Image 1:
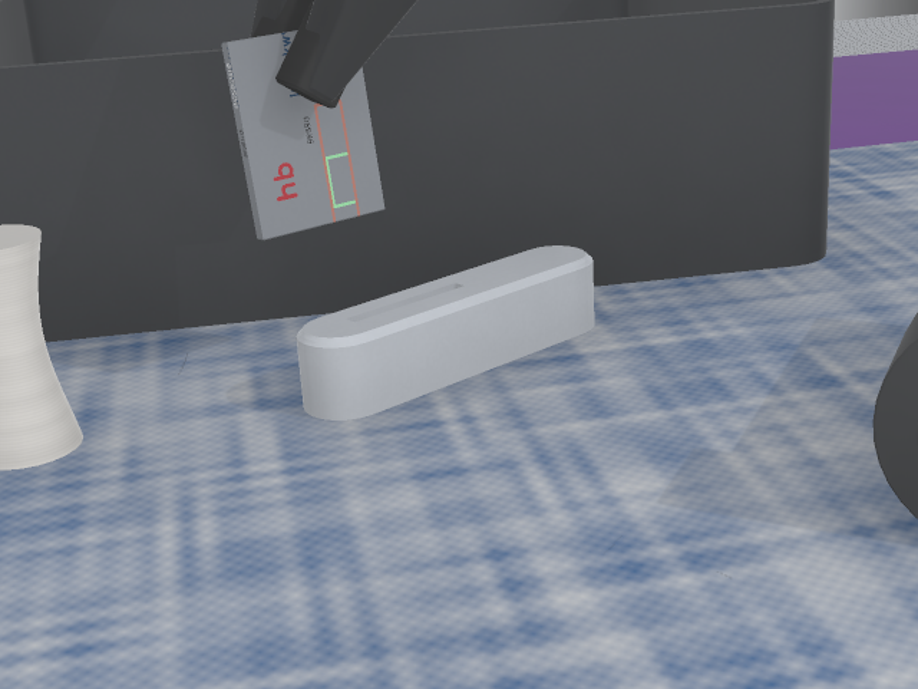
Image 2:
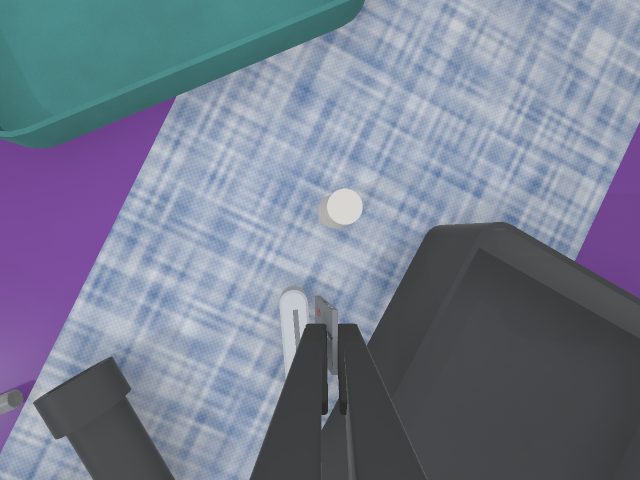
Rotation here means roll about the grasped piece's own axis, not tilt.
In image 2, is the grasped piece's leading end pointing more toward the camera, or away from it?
away
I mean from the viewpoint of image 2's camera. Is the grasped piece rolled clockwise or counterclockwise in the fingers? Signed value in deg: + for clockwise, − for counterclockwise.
0
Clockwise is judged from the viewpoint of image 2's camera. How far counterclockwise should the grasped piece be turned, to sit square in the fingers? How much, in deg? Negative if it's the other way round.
0
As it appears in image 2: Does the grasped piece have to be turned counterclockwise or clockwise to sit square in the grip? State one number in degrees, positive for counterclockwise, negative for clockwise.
0
